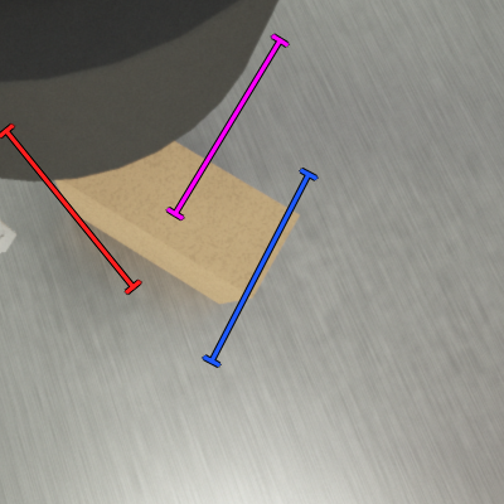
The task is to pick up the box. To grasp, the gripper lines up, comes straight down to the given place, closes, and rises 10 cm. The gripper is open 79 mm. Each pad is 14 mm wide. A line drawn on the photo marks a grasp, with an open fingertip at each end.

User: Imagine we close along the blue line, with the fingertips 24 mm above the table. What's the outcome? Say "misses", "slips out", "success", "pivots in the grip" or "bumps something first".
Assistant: success
